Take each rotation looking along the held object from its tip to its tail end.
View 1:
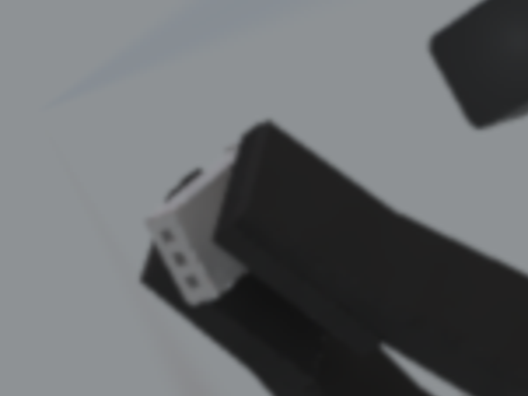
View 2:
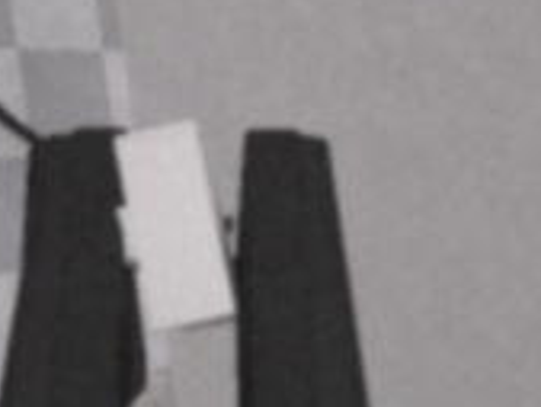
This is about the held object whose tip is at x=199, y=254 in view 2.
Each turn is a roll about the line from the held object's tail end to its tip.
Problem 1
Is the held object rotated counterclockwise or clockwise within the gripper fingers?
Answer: clockwise
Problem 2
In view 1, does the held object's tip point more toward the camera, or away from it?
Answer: toward
